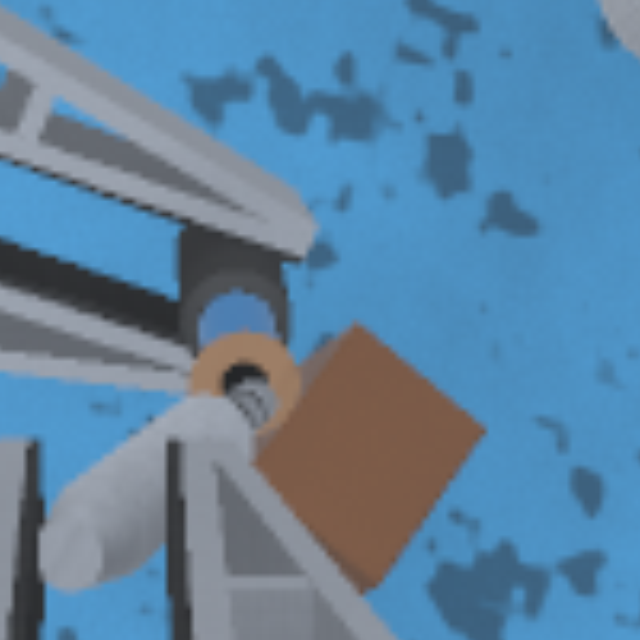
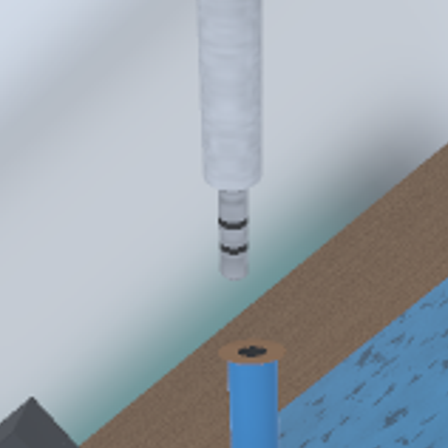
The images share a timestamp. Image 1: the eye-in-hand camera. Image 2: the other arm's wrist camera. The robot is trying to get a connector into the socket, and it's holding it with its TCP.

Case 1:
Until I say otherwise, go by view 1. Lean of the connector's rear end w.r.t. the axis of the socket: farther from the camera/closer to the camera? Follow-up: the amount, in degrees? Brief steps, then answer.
Tip at (256, 401)
30 mm back along its center line: (141, 495)
If it were straight, that would be at (277, 545)
The difference has a component of 60.0 px closer to the camera
At about 14.49 px/mm, that's 60.0 / 14.49 = 4.1 mm
Its rear end leans asin(4.1 / 30) = 8° that way, so its tip points farther from the camera
Final answer: Closer, 8 degrees
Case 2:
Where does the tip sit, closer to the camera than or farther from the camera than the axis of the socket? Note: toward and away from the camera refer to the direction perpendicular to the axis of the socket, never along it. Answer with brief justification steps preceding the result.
View 1: tip at (256, 401), socket at (244, 384)
View 2: tip at (234, 275), socket at (252, 351)
Let g be the gap along the axis, d the offset away from view 1's camera, and s the offset to the right in view 1
s ≈ 0.7 mm
In view 1 it looks 1.4 mm out along the axis: 0.31 g + 0.95 d = 1.4
In view 2 it looks 9.4 mm out along the axis: 0.93 g + 0.18 d + 0.32 s = 9.4
Solving: g = 10.2 mm, d = -1.9 mm
Final answer: Closer
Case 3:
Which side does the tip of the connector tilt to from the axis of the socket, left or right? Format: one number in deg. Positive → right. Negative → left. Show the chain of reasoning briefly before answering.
Tip at (256, 401)
30 mm back along its center line: (141, 495)
If it were straight, that would be at (277, 545)
The difference has a component of 127.7 px left
At about 15.47 px/mm, that's 127.7 / 15.47 = 8.3 mm
Its rear end leans asin(8.3 / 30) = 16° that way, so its tip points right
Final answer: +16
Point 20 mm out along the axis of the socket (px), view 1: (255, 469)
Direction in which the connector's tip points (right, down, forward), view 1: [0.30, -0.21, 0.93]
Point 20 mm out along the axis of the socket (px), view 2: (248, 195)
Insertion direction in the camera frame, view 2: [0.02, 0.87, 0.49]
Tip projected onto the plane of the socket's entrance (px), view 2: (237, 353)
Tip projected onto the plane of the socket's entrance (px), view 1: (250, 360)
